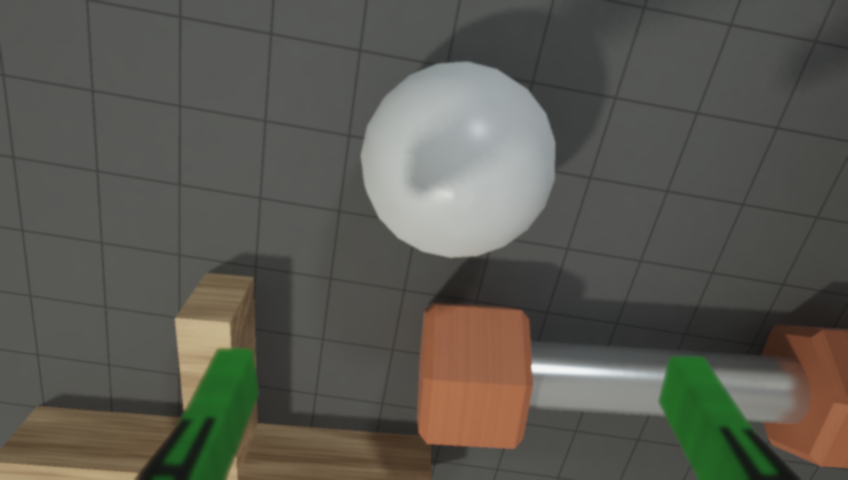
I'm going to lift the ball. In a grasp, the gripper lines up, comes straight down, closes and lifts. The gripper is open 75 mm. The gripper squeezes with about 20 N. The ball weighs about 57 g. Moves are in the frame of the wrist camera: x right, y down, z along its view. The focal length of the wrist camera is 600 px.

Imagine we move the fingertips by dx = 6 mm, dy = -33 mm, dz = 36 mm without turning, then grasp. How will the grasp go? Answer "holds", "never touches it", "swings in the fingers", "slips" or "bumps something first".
never touches it

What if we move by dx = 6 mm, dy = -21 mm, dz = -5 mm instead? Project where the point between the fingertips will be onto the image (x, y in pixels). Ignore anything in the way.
(494, 261)

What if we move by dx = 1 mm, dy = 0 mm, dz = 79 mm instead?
(449, 319)
